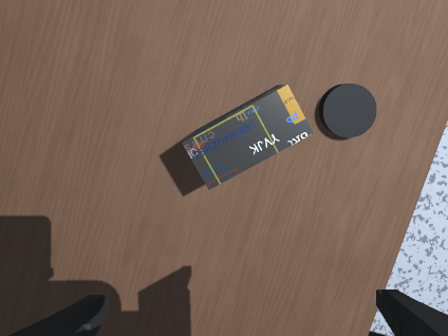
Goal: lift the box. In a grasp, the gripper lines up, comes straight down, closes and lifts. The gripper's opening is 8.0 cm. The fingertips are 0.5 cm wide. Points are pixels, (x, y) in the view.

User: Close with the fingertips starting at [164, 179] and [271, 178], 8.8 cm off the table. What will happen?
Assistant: It slips out as the fingers close.
